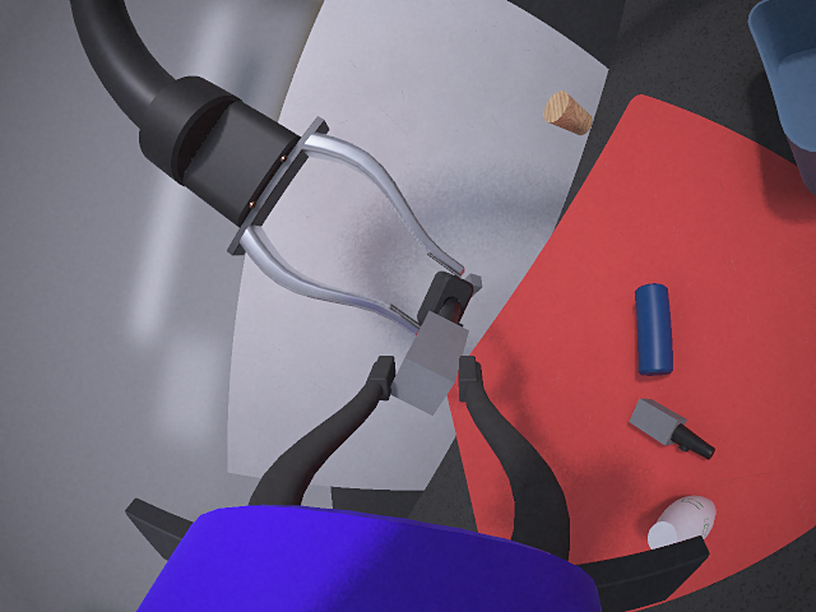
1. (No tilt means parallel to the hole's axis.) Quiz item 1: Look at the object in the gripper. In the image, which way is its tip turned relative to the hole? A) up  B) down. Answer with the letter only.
A
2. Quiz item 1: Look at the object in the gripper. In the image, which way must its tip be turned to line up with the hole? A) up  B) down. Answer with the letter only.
B
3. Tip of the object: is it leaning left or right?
Right.
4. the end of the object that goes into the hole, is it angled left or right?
right
